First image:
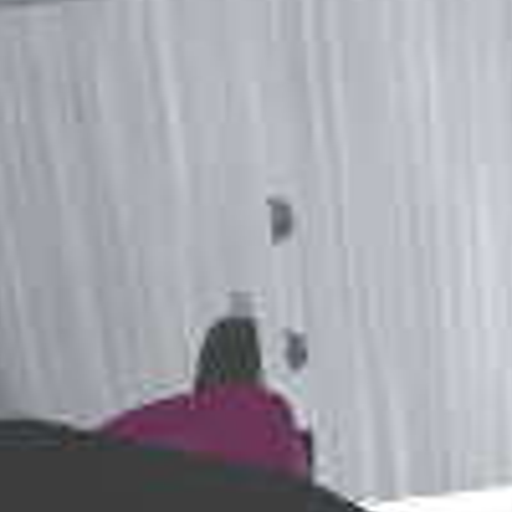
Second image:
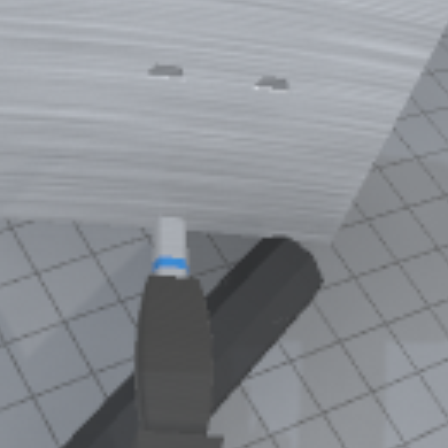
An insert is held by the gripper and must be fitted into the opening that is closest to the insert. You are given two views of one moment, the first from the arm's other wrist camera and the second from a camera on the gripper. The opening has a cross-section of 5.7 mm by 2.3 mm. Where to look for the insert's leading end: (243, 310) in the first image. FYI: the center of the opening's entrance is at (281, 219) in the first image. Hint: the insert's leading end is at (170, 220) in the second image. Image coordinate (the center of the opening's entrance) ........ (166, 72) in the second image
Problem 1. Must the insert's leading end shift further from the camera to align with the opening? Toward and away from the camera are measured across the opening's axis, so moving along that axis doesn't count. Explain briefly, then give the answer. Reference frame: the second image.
The second image: tip at (170, 220), opening at (166, 72)
The first image: tip at (243, 310), opening at (281, 219)
Let g be the gap along the axis, d the offset away from the second image's camera, and s the offset to the right in the second image
s ≈ -1.0 mm
In the second image it looks 21.2 mm out along the axis: 0.68 g + 0.74 d = 21.2
In the first image it looks -4.3 mm across the axis (right is positive): -0.96 d + 0.27 s = -4.3
Solving: g = 26.6 mm, d = 4.2 mm
=> No
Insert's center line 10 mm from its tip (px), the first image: (239, 349)
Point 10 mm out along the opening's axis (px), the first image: (283, 249)
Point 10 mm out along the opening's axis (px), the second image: (170, 116)
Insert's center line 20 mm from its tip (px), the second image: (173, 342)
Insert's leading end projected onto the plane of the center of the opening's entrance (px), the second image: (161, 91)
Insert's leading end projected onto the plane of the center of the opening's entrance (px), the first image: (244, 223)
